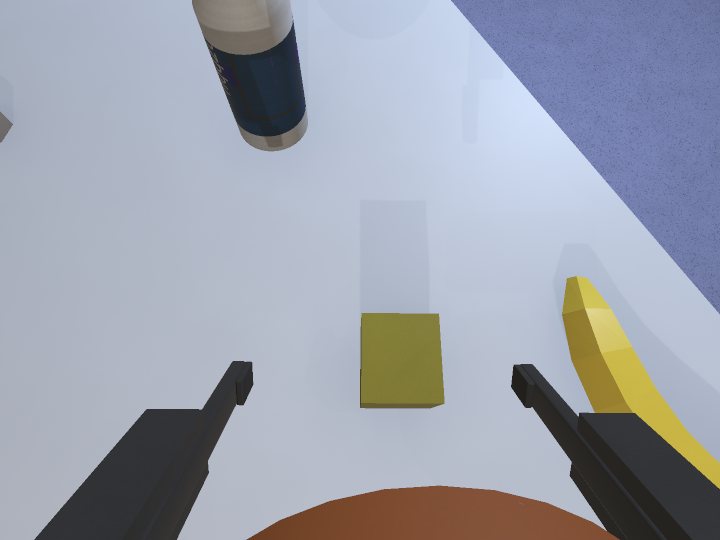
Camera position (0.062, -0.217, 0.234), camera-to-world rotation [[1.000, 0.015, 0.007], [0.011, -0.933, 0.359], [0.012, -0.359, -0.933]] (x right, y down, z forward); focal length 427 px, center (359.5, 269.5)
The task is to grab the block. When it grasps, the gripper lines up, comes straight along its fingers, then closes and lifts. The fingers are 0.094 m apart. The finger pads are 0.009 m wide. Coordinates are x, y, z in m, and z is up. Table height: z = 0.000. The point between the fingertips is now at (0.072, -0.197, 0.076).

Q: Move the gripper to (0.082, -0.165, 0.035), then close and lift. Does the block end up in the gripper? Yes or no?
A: Yes

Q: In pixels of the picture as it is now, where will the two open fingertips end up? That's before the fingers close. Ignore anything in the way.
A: (299, 316) and (495, 318)

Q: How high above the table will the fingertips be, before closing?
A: 0.035 m

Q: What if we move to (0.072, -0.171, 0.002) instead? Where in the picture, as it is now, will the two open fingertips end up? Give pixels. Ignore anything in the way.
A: (287, 342) and (460, 343)

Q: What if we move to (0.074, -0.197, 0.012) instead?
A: (284, 390) and (471, 391)

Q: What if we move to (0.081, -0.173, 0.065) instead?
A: (287, 317) and (518, 320)
